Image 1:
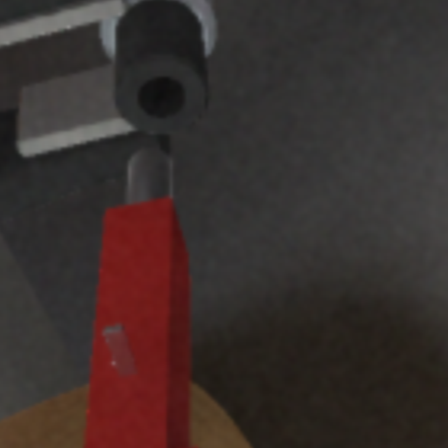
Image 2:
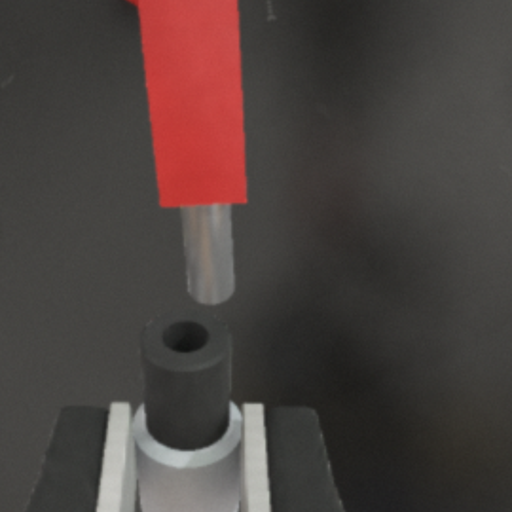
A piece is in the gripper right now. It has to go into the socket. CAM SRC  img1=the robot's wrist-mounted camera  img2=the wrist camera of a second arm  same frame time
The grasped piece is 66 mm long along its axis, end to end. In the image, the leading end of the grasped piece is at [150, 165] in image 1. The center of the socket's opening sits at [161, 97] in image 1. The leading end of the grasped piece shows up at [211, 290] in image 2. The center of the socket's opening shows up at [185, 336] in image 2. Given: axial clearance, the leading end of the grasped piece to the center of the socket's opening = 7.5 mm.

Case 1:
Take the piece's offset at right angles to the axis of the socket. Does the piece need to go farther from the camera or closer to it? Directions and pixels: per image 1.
Closer to the camera, by 3 mm.
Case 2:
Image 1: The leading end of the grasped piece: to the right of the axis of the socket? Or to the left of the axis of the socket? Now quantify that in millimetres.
left, 1 mm
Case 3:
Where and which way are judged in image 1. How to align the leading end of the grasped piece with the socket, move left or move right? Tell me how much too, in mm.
right, 1 mm
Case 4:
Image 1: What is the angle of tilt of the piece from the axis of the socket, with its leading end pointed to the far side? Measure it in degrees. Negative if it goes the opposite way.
3
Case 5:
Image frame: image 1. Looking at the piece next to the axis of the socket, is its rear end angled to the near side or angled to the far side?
near side
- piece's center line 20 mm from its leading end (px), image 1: [145, 292]
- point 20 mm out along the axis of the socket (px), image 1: [167, 219]
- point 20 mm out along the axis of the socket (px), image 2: [181, 163]
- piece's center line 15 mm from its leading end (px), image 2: [200, 150]
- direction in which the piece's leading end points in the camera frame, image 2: [0.06, 0.80, 0.59]
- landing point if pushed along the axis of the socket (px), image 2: [211, 349]
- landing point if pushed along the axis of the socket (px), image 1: [149, 123]
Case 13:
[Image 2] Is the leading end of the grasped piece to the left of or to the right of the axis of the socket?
right
